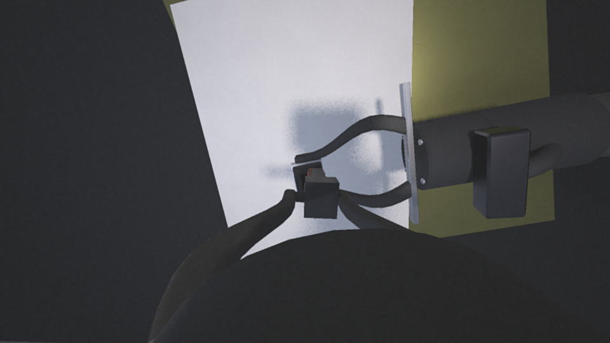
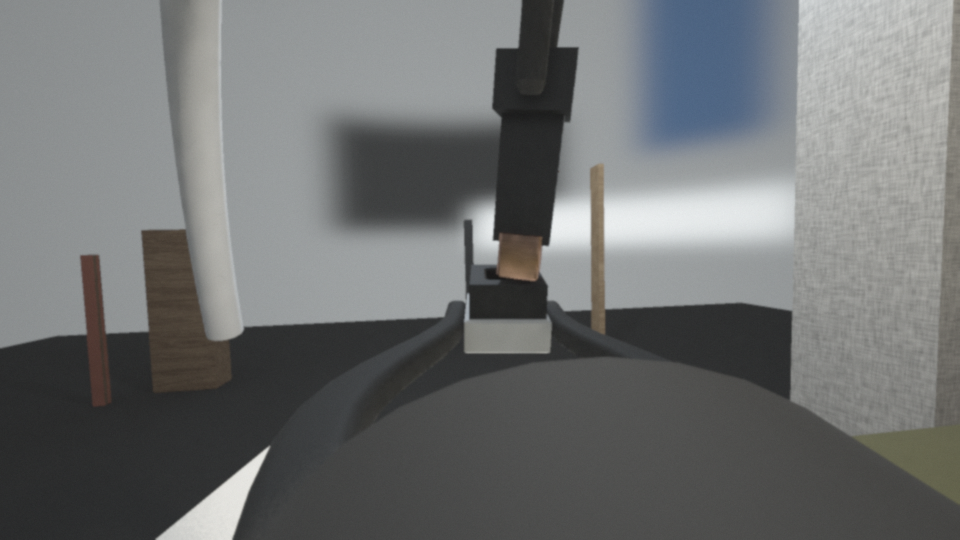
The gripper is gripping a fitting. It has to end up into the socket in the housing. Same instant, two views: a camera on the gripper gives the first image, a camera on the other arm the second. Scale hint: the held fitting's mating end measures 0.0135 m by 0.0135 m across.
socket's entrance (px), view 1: (309, 181)
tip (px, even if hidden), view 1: (315, 176)
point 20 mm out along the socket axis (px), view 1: (311, 188)
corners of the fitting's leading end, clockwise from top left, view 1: (308, 168), (323, 169), (322, 183), (307, 182)
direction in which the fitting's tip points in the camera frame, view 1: [0.00, -0.20, 0.98]
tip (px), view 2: (518, 273)
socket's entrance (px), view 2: (505, 273)
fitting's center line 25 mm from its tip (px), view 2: (525, 198)
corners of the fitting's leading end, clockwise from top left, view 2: (503, 267), (539, 271), (536, 281), (496, 276)
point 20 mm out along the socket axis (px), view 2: (506, 217)
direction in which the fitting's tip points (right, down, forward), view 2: [-0.06, 0.96, 0.26]
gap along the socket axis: 1.7 mm
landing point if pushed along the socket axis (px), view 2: (518, 278)
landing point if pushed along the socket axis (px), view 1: (315, 175)

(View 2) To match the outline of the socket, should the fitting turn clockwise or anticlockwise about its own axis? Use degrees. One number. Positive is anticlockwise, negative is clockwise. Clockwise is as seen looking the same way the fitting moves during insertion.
13.7

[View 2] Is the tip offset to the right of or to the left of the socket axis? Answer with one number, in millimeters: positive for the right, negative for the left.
4.5

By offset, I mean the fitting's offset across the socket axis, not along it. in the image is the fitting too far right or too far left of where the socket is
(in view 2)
too far right

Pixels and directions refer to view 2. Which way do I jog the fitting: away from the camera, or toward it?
away

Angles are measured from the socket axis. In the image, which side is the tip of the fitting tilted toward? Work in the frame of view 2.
Left

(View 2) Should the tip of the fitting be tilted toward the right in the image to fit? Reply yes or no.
yes
